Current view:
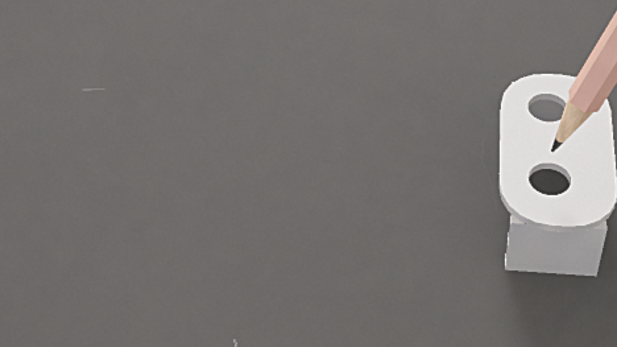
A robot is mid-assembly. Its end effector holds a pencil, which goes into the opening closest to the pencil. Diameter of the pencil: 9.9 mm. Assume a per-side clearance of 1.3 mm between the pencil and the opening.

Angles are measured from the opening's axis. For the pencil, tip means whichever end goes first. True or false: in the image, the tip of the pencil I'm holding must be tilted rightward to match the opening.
True

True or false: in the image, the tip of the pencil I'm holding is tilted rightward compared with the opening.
False

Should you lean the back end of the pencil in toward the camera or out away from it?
toward

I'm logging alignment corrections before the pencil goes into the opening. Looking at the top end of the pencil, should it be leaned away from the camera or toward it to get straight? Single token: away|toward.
toward
